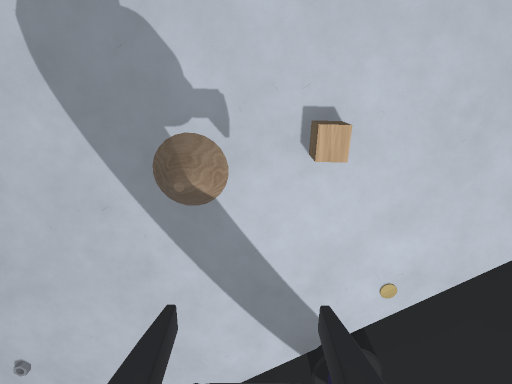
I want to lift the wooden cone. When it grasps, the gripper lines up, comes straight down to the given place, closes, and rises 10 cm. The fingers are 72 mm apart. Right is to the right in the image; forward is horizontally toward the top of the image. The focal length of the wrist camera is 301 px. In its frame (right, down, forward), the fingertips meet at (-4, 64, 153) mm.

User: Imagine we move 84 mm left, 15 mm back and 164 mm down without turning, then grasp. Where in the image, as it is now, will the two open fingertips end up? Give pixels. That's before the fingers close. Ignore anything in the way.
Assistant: (133, 214) and (203, 215)

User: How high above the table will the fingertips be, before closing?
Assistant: 15 mm

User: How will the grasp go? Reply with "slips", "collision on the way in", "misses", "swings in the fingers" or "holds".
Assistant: misses

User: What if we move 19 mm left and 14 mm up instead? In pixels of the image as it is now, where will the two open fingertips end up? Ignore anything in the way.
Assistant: (128, 339) and (284, 339)

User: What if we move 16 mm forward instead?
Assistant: (174, 291) and (321, 291)

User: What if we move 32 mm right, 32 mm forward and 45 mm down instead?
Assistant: (242, 221) and (359, 222)

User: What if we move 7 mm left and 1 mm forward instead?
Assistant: (163, 315) and (305, 316)
